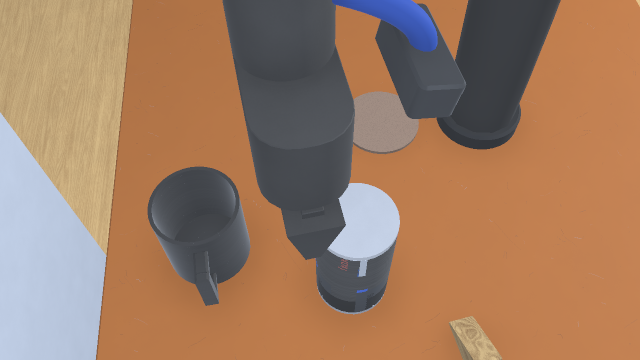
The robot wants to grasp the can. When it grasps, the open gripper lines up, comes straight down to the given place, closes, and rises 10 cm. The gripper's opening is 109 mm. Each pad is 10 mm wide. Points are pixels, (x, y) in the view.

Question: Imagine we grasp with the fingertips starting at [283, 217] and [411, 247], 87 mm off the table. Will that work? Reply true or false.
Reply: true
